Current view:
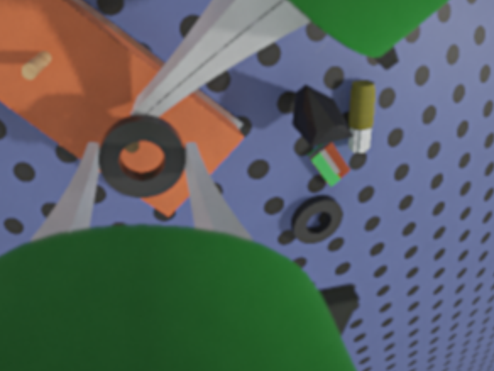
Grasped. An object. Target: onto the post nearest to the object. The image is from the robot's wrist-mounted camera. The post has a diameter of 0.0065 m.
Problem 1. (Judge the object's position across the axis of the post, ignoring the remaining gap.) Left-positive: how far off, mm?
-4.4 mm
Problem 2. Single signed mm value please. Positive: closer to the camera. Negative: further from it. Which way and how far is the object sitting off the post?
-2.9
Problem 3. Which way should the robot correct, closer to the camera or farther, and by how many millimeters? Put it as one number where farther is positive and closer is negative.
-2.9 mm
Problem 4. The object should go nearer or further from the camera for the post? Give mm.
Nearer, 2.9 mm.
